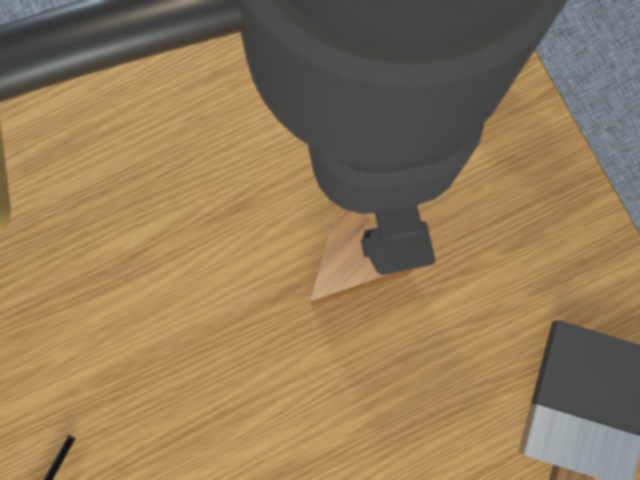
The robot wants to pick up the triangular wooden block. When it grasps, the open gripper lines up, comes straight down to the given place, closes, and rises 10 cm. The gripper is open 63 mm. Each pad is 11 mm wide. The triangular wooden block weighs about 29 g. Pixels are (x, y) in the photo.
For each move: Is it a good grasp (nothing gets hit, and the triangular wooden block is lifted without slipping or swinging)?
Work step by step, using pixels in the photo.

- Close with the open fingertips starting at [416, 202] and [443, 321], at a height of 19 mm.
Way in: clear.
Between the pads: nothing. They close 3 mm to the side of it.
Answer: No.
